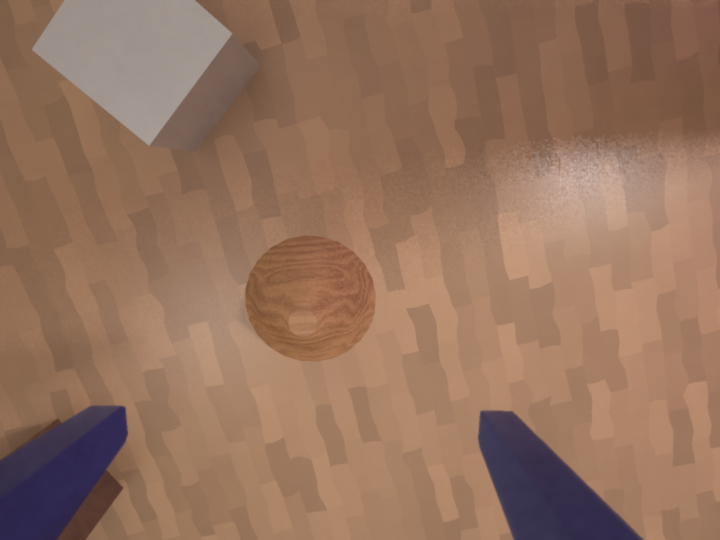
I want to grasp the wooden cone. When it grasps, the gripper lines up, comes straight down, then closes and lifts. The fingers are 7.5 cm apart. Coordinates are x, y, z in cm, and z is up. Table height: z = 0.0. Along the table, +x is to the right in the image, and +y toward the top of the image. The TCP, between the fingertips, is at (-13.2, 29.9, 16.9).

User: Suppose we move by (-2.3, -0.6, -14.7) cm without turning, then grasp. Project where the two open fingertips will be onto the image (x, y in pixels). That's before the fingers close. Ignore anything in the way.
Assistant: (219, 283) and (361, 286)

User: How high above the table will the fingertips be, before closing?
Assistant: 2.2 cm

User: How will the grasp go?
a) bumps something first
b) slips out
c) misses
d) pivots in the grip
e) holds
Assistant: b

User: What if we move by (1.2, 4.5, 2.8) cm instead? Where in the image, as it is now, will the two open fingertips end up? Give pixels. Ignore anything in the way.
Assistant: (79, 223) and (638, 233)

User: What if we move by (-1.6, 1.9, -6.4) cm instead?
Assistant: (162, 269) and (384, 273)

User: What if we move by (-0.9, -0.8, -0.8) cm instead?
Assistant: (107, 432) and (428, 436)

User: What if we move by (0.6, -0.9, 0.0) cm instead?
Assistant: (159, 460) and (504, 464)

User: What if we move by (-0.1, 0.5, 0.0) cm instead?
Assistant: (119, 400) and (475, 405)

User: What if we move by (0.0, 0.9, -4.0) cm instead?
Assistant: (189, 321) and (444, 325)

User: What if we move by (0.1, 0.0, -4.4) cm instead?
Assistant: (198, 344) and (443, 348)

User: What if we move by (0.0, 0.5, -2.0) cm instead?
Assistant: (163, 358) and (459, 363)
